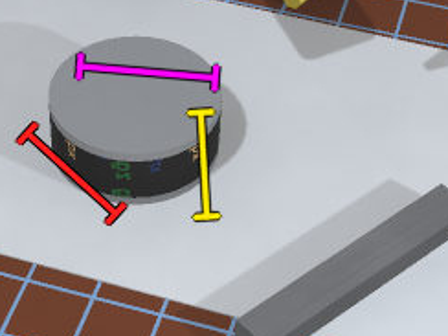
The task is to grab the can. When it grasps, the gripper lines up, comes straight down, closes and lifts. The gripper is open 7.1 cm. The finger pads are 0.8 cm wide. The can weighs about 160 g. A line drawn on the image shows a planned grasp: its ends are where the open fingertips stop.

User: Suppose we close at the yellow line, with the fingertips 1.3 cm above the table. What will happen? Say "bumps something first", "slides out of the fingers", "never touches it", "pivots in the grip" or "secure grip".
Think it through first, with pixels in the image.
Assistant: Open fingertips: [200, 112] and [206, 216]
Way in: a finger hits the can at [210, 80].
Answer: bumps something first
